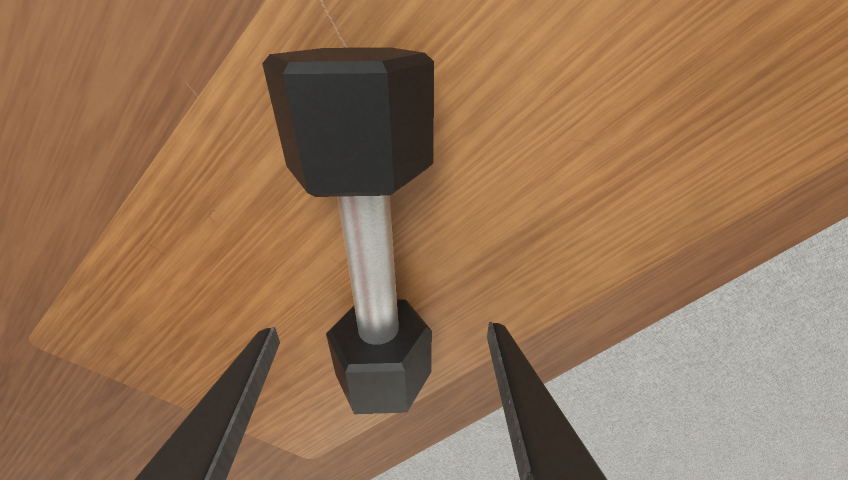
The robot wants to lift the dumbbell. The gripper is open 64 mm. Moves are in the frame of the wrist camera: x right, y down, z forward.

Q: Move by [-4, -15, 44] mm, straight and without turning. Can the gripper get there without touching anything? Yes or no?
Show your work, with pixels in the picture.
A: Path of the gripper's tip: [383, 331] to [386, 269]
Height above the table: 100 mm to 55 mm
Nothing is in the way.
Answer: Yes

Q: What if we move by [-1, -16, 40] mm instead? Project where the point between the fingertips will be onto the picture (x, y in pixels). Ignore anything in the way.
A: [391, 267]

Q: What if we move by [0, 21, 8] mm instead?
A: [386, 388]

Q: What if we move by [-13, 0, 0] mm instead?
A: [340, 331]

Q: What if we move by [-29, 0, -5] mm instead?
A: [280, 336]

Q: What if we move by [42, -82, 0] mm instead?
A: [522, 62]

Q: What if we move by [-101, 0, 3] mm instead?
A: [63, 329]

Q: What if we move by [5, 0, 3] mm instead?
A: [402, 329]
